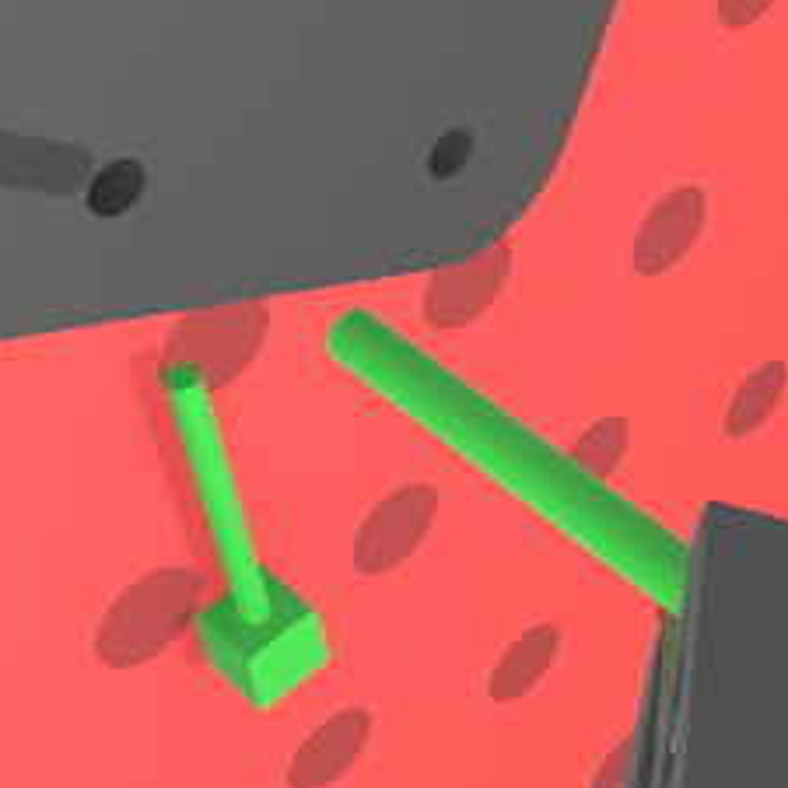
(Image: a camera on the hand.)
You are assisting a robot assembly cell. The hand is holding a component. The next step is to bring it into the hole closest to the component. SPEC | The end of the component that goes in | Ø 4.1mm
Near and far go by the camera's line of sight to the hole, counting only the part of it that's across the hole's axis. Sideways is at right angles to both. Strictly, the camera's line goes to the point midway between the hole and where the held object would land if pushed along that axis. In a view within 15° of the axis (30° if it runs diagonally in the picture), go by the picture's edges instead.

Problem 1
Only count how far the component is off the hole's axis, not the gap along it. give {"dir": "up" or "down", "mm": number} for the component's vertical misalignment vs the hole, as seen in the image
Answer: {"dir": "up", "mm": 2}
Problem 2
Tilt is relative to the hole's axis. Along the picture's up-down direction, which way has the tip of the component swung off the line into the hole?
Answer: Downward
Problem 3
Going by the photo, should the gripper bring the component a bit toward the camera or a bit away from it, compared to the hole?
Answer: A bit toward the camera, 3 mm.
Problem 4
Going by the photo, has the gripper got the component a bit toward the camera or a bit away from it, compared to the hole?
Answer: A bit away from the camera, 3 mm.
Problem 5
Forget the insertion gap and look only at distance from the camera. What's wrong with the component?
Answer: Too far from the camera.
